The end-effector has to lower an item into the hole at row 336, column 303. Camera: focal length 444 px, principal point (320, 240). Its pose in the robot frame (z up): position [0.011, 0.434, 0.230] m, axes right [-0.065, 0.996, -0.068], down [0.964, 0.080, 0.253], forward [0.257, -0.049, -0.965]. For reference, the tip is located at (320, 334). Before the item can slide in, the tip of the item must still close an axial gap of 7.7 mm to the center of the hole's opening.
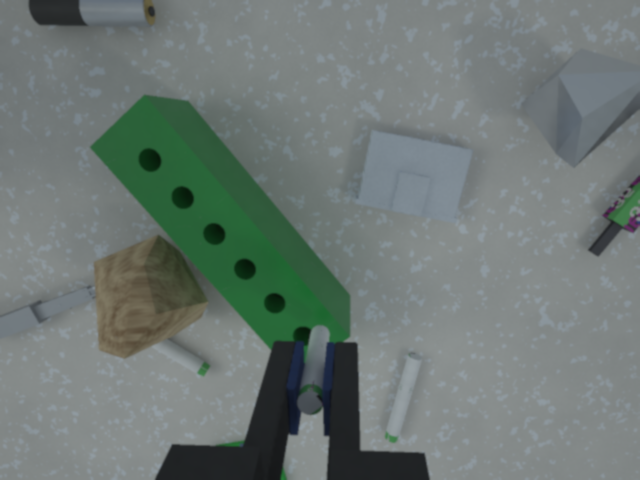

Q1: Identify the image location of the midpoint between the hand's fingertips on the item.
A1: (315, 363)
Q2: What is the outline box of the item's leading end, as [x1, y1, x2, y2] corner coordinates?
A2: [310, 325, 329, 342]
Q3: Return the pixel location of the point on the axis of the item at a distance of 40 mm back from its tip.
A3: (311, 395)
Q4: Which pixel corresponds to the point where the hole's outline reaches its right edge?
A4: (314, 338)
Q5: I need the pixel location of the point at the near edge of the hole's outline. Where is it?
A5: (305, 326)
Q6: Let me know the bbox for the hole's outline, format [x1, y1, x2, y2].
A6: [292, 326, 314, 346]
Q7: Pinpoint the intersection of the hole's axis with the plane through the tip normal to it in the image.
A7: (301, 346)
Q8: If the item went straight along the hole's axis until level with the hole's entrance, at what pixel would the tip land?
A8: (321, 324)
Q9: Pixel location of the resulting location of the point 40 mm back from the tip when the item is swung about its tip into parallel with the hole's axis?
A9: (309, 407)
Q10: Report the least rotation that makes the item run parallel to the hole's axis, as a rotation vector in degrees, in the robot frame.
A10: [0, 5, 0]
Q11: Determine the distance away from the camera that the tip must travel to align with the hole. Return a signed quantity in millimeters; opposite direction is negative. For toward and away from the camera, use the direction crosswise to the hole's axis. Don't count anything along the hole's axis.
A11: +6.0
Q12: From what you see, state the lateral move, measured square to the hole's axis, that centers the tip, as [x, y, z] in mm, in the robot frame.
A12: [5.3, -6.2, 0.0]
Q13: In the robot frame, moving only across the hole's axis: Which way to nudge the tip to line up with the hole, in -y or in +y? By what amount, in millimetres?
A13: -y, 6.2 mm
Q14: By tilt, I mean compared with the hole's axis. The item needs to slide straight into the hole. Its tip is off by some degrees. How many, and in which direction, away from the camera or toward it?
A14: 5 degrees, away from the camera.
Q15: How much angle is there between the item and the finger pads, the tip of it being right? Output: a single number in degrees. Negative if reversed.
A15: -1
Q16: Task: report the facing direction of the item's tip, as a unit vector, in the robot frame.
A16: [0.09, -0.01, -1.00]
